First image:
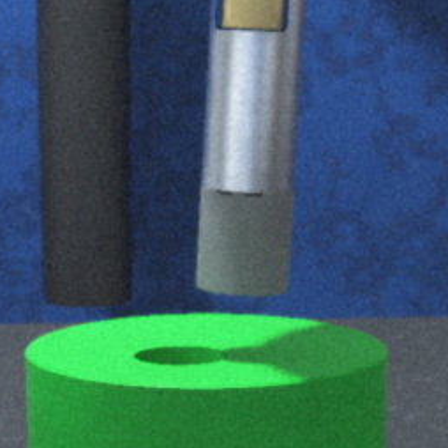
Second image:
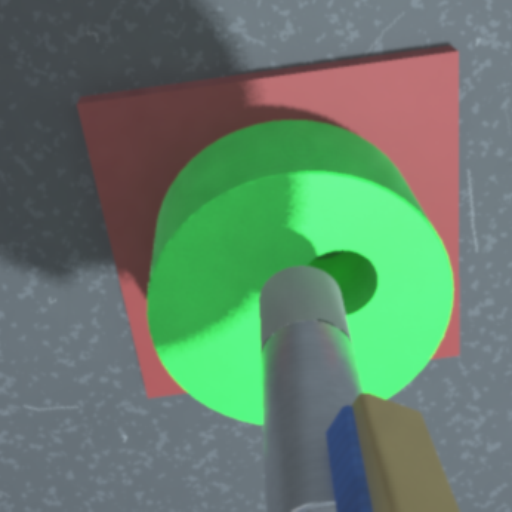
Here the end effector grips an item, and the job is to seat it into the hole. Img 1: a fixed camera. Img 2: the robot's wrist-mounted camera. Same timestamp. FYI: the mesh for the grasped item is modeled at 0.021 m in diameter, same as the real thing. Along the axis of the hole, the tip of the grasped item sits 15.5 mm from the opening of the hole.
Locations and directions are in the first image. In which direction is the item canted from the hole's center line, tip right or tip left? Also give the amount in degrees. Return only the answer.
3 deg left

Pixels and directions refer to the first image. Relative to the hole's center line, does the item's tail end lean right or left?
right

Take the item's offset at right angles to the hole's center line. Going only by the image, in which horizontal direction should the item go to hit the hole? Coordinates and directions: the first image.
Leftward

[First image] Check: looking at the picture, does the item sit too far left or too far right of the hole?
Too far right

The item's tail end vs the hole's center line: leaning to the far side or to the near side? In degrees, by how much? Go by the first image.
1 deg to the near side

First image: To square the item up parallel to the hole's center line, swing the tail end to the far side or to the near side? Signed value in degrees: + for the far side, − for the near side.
+1
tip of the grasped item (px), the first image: (241, 289)
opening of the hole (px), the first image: (180, 355)
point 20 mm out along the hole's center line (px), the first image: (179, 270)
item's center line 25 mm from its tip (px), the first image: (248, 180)
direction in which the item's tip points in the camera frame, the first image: [-0.04, 0.98, 0.17]
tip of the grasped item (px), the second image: (300, 301)
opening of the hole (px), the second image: (338, 284)
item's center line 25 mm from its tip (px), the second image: (308, 365)
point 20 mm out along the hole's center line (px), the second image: (352, 329)
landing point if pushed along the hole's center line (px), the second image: (293, 267)
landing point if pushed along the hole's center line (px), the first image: (241, 354)
